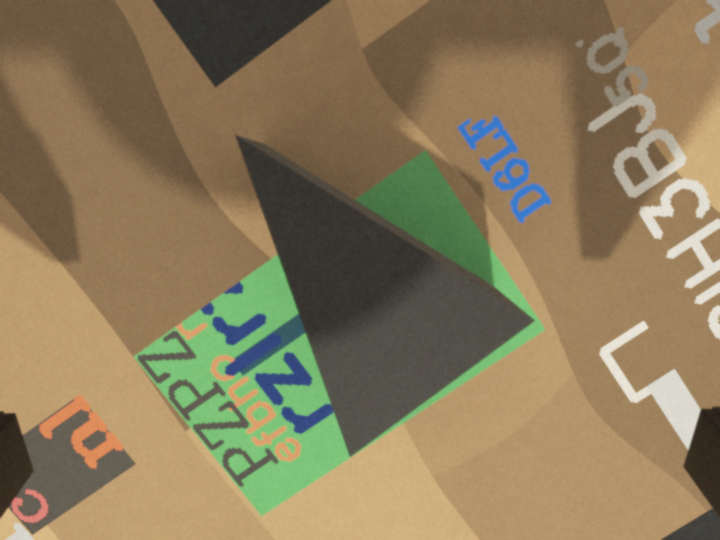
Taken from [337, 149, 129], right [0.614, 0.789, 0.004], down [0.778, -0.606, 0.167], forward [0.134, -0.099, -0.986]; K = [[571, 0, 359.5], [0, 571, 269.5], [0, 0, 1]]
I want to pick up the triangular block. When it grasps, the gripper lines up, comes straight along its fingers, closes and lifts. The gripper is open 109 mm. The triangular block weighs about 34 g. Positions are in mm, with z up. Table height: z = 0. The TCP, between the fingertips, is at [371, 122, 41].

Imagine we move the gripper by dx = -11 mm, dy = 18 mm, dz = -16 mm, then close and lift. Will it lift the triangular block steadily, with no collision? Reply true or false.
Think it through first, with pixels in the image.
Open fingertips: [108, 301] and [693, 298]
Their height above the table: 25 mm
Way in: clear.
The fingers overlap it by 8 mm from their tips.
Width at the pads: 43 mm
Once gripped, the pads press on it about 10° from head-on.
Weight: about 34 g
Center of mass: [373, 291]
The pads can hold that.
Answer: true
